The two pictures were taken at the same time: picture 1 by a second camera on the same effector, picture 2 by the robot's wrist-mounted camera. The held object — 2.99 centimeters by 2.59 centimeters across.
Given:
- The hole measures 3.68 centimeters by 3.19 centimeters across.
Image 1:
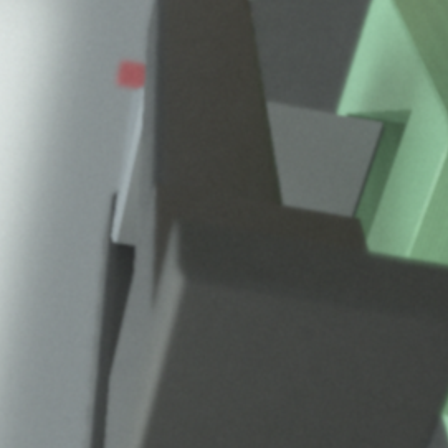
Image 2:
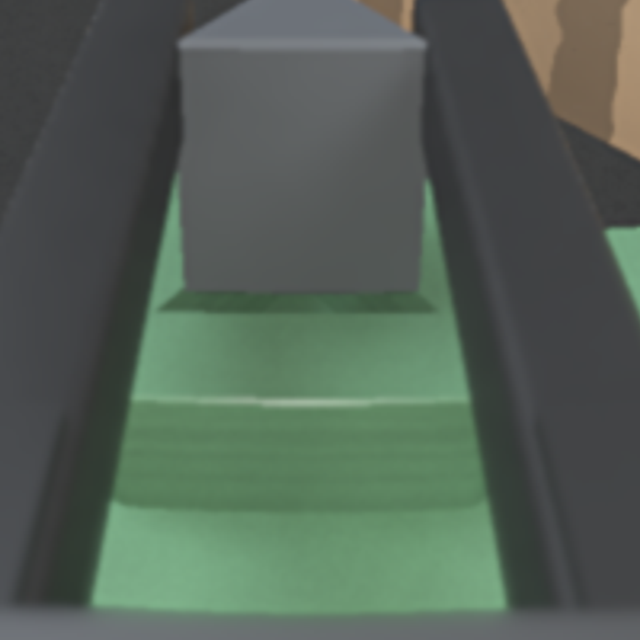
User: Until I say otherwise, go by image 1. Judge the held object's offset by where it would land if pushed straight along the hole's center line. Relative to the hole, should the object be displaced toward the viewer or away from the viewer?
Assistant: Away from the viewer
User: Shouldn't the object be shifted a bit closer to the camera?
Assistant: No
